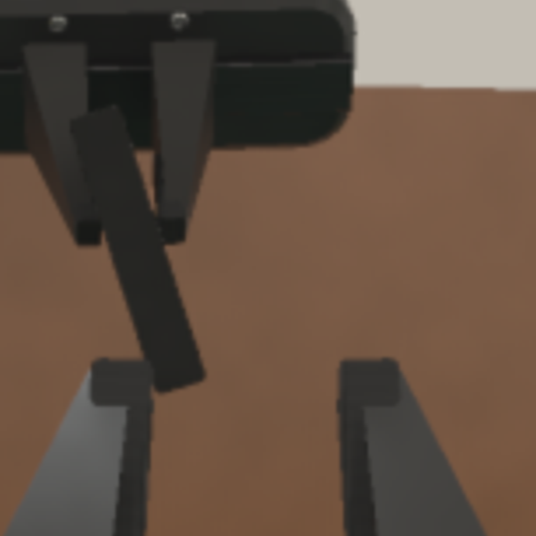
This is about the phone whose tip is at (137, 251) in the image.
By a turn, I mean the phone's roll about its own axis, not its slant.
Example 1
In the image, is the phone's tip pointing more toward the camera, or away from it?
Toward

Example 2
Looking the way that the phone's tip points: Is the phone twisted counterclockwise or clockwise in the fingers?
Clockwise

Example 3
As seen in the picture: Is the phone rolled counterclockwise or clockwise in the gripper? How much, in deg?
Counterclockwise, 16°
